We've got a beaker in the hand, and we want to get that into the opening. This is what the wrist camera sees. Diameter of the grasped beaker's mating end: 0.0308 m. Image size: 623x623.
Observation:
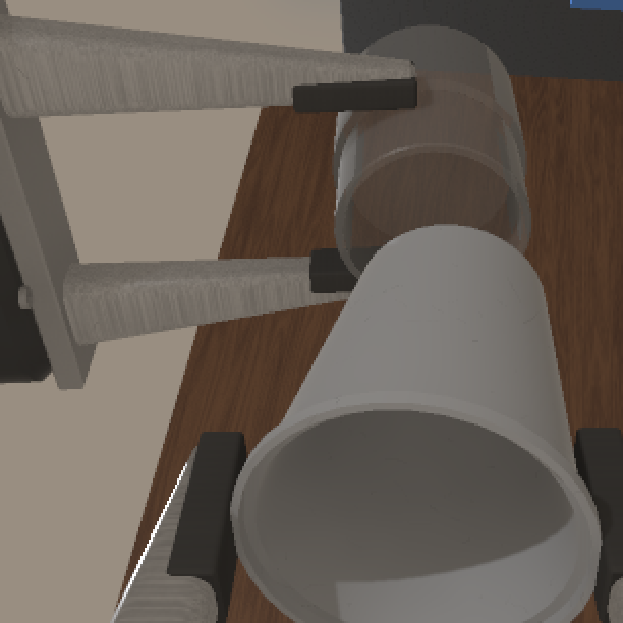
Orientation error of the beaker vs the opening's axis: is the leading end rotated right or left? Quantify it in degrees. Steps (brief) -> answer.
Leading end at [450, 309]
50 mm back along its center line: [413, 536]
If it were straight, that would be at [467, 563]
The difference has a component of 52.4 px left
At about 8.32 px/mm, that's 52.4 / 8.32 = 6.3 mm
Its rear end leans asin(6.3 / 50) = 7° that way, so its leading end points right
So: right, 7°
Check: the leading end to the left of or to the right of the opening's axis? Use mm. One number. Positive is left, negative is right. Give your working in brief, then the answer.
Leading end at [450, 309], opening at [432, 231]
Gap along the axis ≈ 30.3 mm
Pushed straight in, it lands at [443, 208]
Its miss has a component of 12.0 px right
Scale that way ≈ 5.3 px/mm
Offset = 12.0 / 5.3 = 2.3 mm
So: -2.3
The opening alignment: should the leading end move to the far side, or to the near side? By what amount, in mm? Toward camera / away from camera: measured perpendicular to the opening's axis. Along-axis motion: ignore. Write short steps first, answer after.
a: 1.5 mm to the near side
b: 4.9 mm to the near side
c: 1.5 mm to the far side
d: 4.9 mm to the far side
Leading end at [450, 309], opening at [432, 231]
Gap along the axis ≈ 30.3 mm
Pushed straight in, it lands at [443, 208]
Its miss has a component of 22.0 px to the near side
Scale that way ≈ 4.47 px/mm
Offset = 22.0 / 4.47 = 4.9 mm
So: d
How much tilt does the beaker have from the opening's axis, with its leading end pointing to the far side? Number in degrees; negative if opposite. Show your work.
If it were straight, the beaker would be seen about 38° from end-on
It's seen about 33° from end-on
Its rear end leans 38 - 33 = 5° to the near side, so its leading end points to the far side
So: 5
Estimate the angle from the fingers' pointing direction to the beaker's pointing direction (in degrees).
8°
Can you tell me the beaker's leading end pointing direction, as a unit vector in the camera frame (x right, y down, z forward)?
[0.15, -0.56, 0.81]
